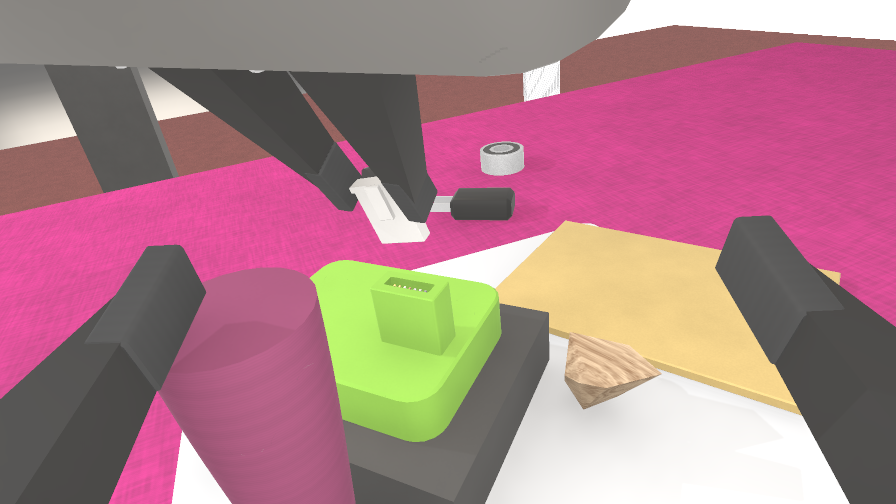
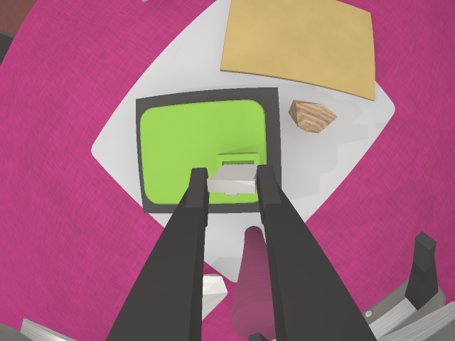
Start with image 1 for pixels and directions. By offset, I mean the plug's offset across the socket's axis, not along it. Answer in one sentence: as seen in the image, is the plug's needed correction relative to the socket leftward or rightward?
Its needed correction is leftward.
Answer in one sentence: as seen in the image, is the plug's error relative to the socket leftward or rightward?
Its error is rightward.
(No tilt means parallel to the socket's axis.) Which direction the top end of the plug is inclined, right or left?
It is inclined to the left.
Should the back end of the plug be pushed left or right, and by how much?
Right, 15°
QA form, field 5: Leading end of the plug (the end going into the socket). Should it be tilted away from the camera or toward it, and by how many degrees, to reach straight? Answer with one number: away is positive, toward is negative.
-2°
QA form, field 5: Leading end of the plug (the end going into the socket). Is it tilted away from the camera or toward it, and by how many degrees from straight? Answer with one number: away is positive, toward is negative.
2°
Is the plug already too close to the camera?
Yes
